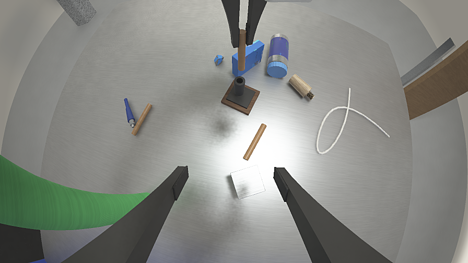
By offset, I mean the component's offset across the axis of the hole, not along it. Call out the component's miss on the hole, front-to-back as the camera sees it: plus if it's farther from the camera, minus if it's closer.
+4.8 mm
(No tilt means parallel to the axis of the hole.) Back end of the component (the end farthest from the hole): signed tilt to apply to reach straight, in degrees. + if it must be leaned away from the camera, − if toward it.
-5.0°
